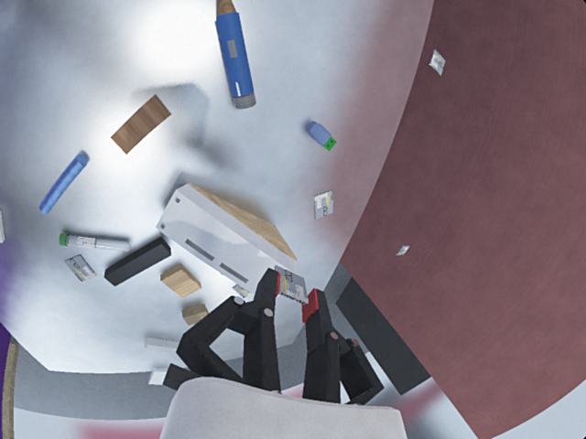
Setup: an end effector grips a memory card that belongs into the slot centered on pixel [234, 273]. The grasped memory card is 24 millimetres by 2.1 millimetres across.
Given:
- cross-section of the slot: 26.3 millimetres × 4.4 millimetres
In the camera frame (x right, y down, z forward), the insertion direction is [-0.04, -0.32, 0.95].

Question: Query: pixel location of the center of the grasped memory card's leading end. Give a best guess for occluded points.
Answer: x=289, y=272
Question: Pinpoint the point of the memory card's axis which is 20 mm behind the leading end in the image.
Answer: x=290, y=287
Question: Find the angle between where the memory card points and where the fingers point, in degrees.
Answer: 7
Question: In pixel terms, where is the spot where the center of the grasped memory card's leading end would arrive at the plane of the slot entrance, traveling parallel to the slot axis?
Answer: x=288, y=264
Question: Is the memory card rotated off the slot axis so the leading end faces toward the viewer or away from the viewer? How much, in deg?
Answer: 2° away
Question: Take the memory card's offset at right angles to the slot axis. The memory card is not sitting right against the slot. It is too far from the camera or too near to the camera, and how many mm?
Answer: Too near to the camera, by 12.6 mm.
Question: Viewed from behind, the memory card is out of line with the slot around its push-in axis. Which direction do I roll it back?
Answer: Clockwise
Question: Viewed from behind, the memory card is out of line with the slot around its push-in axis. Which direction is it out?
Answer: Counterclockwise
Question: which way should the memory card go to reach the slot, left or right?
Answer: left
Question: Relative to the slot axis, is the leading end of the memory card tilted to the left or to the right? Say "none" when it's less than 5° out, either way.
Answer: none
